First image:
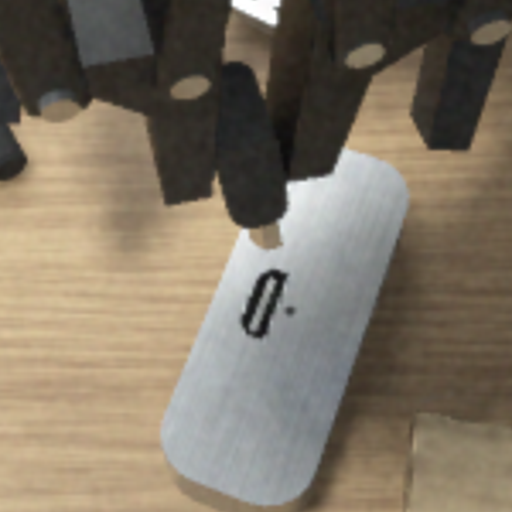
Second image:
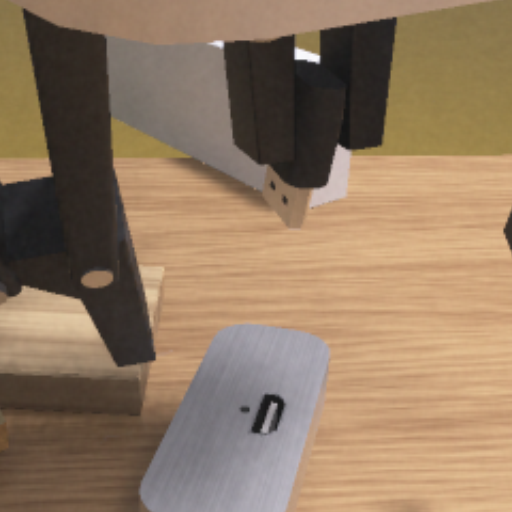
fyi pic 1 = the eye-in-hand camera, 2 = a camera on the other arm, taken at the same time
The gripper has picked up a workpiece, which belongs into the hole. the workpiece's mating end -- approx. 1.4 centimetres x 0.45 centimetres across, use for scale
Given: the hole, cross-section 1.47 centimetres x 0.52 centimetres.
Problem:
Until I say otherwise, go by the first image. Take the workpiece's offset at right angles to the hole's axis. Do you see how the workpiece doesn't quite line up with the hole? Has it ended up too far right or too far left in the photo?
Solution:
It's ended up too far left.
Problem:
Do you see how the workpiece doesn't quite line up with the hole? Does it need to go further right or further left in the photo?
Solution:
It needs to go further right.
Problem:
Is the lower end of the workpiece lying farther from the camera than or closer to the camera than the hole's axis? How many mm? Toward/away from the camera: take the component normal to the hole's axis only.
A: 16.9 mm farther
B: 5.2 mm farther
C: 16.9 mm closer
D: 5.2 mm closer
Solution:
D
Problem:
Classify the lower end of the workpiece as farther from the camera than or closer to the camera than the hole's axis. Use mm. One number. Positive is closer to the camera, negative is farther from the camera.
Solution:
5.2
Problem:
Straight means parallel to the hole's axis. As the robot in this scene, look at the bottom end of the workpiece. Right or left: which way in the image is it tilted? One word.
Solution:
right
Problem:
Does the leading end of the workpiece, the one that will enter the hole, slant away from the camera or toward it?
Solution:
toward
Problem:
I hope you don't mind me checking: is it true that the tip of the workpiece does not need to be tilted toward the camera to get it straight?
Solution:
Yes
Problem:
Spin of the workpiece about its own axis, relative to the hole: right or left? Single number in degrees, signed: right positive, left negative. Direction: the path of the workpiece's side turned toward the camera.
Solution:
34.1
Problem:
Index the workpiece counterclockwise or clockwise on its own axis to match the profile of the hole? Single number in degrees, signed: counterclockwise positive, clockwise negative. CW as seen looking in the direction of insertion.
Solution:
-34.1
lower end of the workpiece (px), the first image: (257, 213)
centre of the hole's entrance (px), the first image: (262, 302)
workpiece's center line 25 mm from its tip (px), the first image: (236, 118)
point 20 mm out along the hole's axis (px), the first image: (263, 255)
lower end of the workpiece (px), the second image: (285, 212)
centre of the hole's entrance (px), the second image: (269, 414)
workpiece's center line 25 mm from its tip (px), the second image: (311, 90)
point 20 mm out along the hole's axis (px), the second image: (275, 335)
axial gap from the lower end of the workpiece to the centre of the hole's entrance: 45.1 mm
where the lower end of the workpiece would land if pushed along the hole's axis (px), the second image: (270, 400)
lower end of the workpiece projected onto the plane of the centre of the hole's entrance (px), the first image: (257, 327)
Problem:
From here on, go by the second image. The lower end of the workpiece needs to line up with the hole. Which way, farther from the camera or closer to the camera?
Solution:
closer
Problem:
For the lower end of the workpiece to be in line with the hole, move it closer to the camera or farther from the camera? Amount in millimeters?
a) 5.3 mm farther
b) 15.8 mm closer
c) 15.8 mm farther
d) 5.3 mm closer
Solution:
d
